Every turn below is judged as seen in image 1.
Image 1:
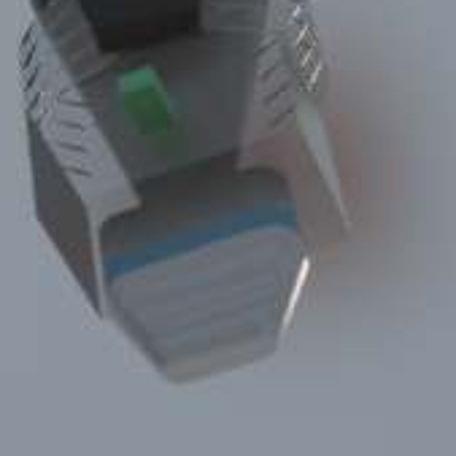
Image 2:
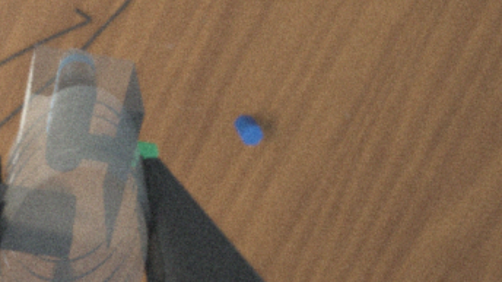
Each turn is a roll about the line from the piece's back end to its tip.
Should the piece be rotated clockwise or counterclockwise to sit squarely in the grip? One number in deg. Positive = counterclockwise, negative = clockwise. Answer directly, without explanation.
-11
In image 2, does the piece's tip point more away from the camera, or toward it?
Away
